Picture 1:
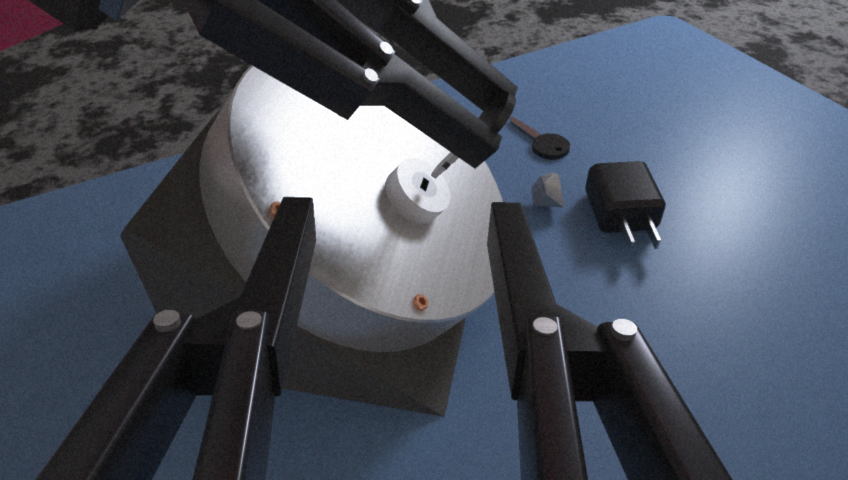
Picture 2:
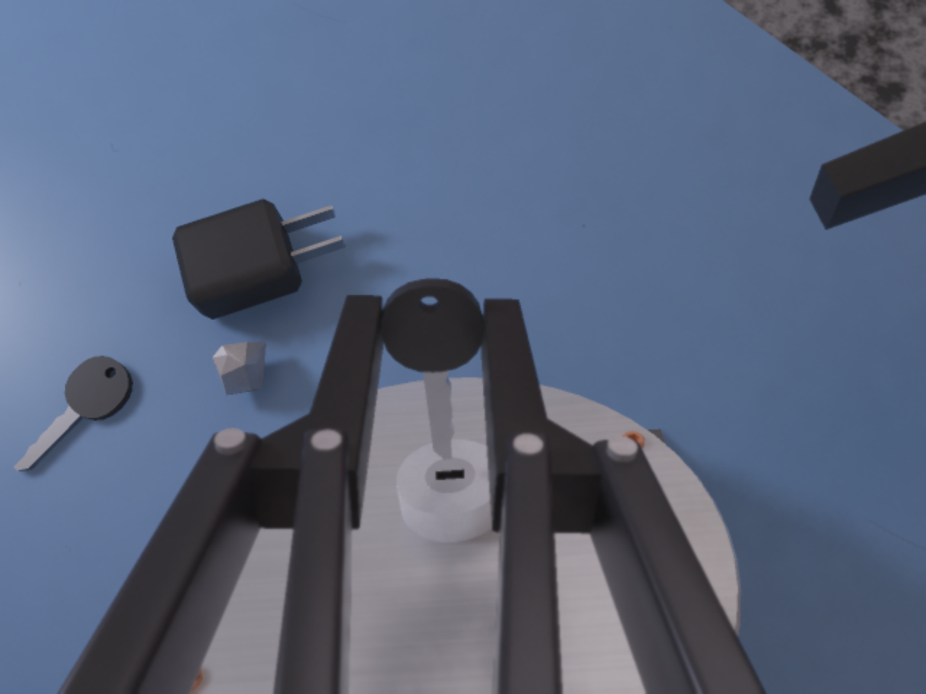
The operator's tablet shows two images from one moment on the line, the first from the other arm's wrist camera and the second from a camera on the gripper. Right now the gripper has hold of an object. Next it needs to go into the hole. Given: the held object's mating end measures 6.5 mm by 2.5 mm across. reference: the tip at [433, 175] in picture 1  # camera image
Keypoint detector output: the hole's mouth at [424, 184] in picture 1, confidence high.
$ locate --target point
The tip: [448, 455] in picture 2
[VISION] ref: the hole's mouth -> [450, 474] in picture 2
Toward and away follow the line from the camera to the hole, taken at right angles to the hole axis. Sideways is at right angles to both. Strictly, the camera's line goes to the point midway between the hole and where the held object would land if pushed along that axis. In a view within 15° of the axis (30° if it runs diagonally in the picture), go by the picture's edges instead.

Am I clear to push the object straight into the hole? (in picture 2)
Yes. It's lined up and straight, so guide it straight in.
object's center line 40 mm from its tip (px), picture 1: [497, 114]
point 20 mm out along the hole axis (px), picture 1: [454, 156]
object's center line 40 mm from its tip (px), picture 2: [431, 315]
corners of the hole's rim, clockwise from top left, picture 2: [435, 471], [464, 469], [464, 478], [435, 480]
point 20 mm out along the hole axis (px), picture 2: [441, 411]
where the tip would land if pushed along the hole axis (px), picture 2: [450, 474]
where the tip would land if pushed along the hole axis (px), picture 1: [424, 184]
